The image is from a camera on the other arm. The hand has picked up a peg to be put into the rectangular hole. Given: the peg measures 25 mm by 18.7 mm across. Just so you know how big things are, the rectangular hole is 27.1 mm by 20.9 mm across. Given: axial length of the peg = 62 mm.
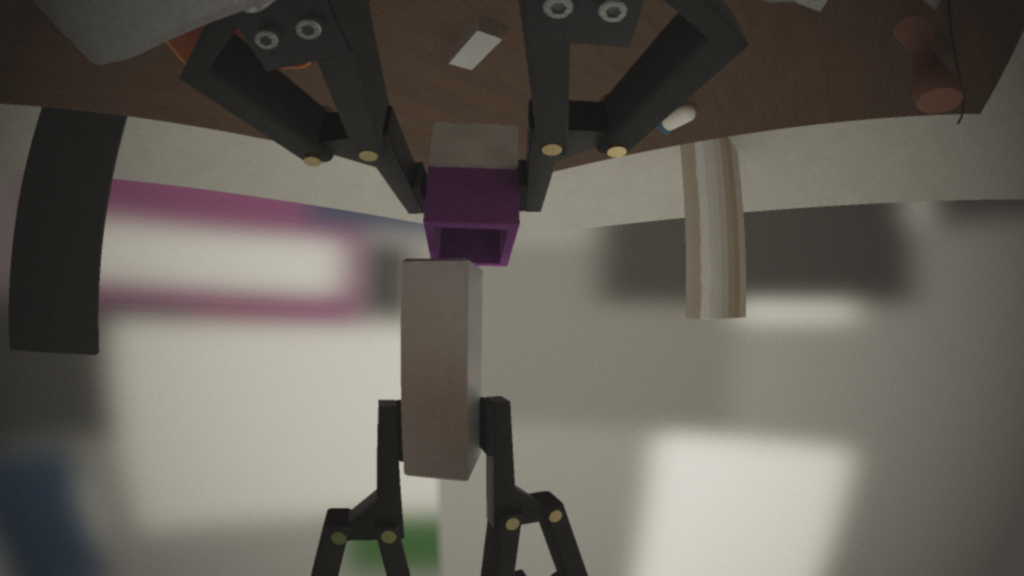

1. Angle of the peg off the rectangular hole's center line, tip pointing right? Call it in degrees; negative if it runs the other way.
-0.7

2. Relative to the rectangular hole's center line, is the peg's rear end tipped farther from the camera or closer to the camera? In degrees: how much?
13.8° farther

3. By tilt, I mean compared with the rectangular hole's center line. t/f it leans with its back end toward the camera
false

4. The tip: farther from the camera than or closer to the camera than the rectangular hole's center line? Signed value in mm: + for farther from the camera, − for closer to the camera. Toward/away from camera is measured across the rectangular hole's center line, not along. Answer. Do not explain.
-2.3

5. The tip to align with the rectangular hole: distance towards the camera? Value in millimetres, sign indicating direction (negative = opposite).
-2.3

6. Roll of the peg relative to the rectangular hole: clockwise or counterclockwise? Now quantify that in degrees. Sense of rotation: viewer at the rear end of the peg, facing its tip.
10.7° counterclockwise

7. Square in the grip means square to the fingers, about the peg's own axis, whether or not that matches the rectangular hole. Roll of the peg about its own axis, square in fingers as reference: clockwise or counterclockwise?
Counterclockwise

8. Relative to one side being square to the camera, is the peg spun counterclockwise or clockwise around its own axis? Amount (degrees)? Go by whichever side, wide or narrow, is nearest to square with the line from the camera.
13.8° counterclockwise

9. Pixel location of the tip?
[445, 263]

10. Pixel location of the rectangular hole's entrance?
[470, 247]

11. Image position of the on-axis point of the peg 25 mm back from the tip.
[444, 347]

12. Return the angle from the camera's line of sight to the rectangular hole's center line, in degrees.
66.8

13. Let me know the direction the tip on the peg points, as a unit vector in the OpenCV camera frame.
[0.01, -1.00, 0.07]

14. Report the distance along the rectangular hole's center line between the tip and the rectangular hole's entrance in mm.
6.6 mm

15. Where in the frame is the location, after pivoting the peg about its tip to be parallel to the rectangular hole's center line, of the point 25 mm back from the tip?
[442, 347]

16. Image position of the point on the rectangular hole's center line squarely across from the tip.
[469, 267]

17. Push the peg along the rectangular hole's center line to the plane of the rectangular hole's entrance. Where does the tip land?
[446, 243]

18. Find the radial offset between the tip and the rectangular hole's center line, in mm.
7.6

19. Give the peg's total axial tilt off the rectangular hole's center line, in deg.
13.8
